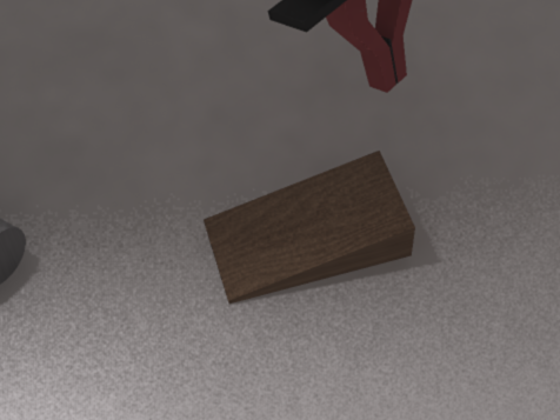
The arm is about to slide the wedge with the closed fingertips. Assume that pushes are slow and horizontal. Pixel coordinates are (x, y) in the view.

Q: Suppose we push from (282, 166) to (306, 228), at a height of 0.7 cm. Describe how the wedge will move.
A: It slides, and turns counterclockwise by about 30° (seen from above).
